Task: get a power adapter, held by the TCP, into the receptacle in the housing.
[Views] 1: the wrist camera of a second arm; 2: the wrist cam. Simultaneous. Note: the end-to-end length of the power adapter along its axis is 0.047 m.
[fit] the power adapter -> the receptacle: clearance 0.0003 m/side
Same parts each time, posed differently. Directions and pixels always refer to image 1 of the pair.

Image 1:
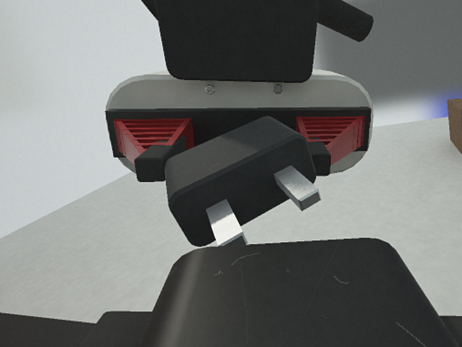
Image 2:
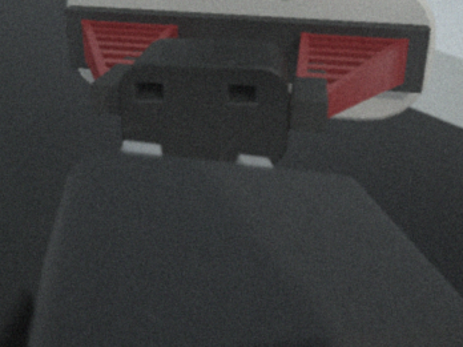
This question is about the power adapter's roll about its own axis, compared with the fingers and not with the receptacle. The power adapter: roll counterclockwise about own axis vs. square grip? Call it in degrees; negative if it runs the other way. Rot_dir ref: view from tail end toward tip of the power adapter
-18

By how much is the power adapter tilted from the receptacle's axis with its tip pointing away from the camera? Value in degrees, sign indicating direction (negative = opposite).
3

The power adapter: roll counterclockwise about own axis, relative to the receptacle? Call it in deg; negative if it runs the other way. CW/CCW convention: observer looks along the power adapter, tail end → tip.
-18

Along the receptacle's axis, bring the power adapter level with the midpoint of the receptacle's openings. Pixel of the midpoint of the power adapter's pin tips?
(277, 290)

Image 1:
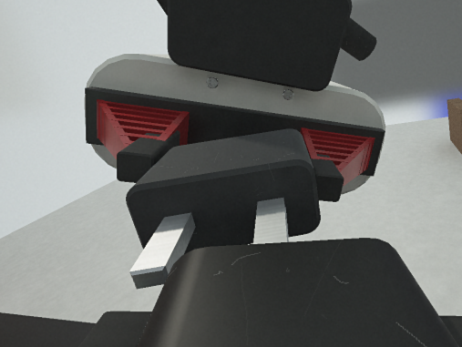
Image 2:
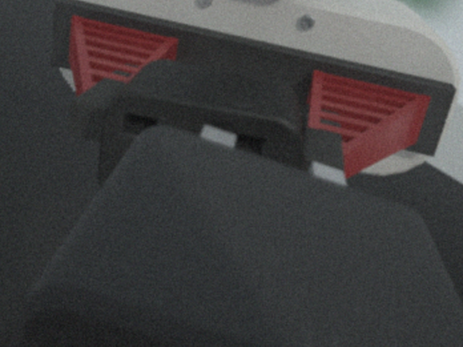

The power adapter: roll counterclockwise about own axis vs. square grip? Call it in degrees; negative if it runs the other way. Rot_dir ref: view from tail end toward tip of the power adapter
-18

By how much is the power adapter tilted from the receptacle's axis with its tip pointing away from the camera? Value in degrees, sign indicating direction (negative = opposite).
1

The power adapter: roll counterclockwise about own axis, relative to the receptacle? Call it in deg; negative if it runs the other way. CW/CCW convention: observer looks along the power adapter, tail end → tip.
-9

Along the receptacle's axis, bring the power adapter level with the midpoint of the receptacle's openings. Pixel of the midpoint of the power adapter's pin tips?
(208, 278)

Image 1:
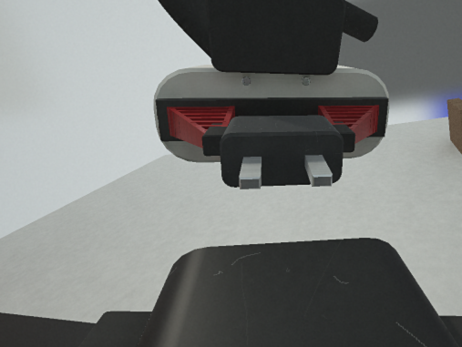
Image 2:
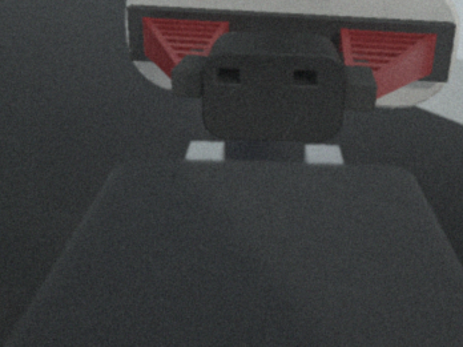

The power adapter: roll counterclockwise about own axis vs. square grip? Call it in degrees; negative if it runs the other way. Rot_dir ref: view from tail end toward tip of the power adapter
0

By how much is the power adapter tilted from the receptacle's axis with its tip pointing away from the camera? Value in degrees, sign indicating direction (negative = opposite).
0

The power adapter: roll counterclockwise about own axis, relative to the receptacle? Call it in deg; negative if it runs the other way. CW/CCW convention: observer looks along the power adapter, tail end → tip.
0

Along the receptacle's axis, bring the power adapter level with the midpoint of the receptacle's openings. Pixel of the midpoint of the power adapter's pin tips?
(300, 273)

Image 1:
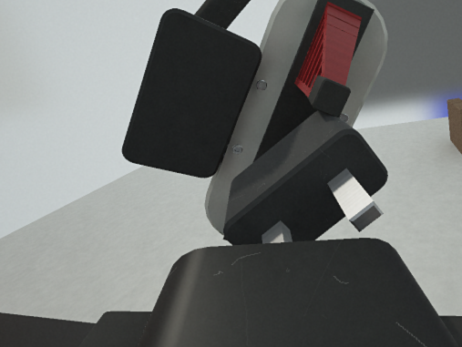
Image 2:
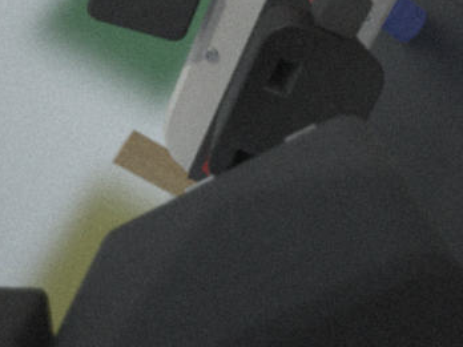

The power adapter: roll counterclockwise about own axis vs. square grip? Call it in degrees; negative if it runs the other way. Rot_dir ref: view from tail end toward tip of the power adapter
29

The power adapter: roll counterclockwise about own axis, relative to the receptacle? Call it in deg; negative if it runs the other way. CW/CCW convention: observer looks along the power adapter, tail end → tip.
-39

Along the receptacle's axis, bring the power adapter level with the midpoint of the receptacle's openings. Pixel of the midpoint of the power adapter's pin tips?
(331, 275)

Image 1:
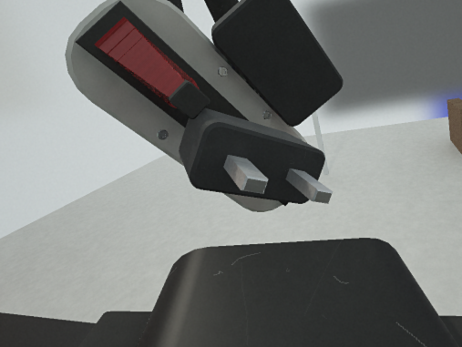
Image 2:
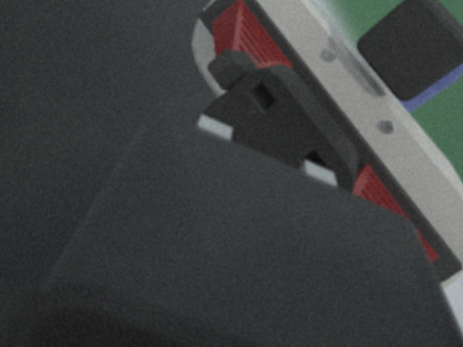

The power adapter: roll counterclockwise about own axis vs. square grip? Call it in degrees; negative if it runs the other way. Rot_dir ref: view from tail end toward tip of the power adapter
-25

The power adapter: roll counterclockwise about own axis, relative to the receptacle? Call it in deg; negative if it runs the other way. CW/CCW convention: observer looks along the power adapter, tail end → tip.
22

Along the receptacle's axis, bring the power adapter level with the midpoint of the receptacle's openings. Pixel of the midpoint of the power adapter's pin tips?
(305, 265)

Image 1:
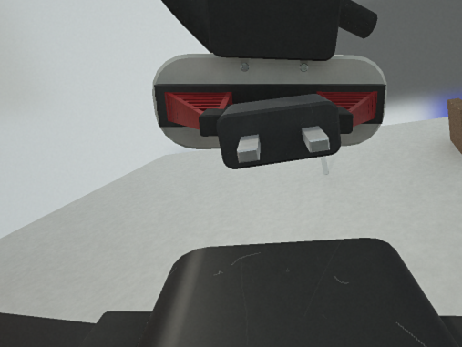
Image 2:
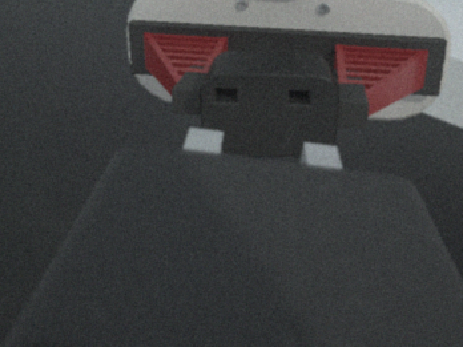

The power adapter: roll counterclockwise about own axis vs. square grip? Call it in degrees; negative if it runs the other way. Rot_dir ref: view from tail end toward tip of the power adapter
-7

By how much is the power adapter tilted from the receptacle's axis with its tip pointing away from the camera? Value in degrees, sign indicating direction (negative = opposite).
-2

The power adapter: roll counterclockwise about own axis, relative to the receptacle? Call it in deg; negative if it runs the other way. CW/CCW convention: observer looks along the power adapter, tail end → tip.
-7

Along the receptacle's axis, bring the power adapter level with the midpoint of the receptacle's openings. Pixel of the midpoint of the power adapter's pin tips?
(298, 230)
